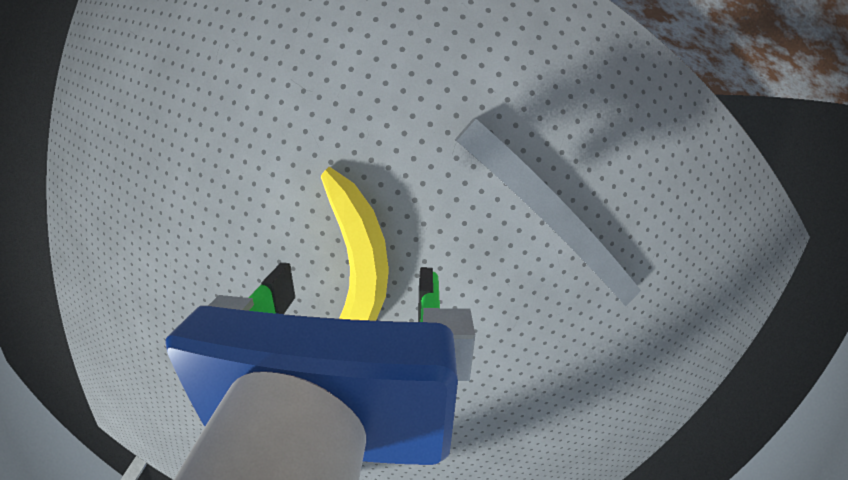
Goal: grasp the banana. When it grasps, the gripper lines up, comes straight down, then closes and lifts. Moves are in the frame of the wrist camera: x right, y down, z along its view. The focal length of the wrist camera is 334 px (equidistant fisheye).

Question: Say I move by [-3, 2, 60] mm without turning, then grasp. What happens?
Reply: The fingers miss it, and close on air.
